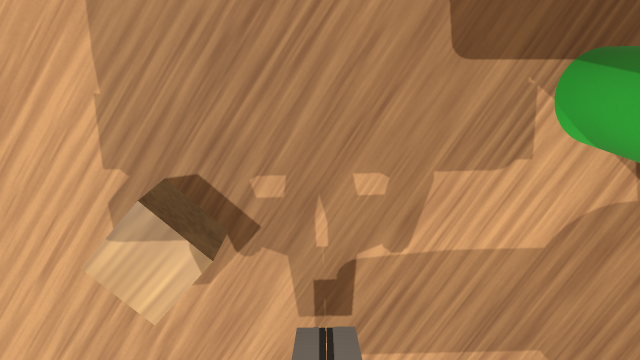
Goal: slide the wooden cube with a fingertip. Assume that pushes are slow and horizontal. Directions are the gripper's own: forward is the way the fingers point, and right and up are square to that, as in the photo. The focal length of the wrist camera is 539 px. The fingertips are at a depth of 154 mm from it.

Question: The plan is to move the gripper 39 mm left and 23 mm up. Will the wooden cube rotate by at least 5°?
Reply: No
